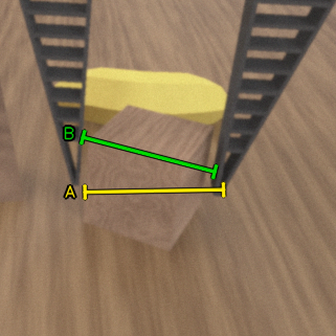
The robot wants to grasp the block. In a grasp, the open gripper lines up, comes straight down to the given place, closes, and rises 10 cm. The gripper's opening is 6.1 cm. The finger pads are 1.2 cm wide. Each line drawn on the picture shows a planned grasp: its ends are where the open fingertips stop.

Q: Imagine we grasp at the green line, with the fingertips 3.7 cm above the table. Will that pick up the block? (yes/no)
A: yes
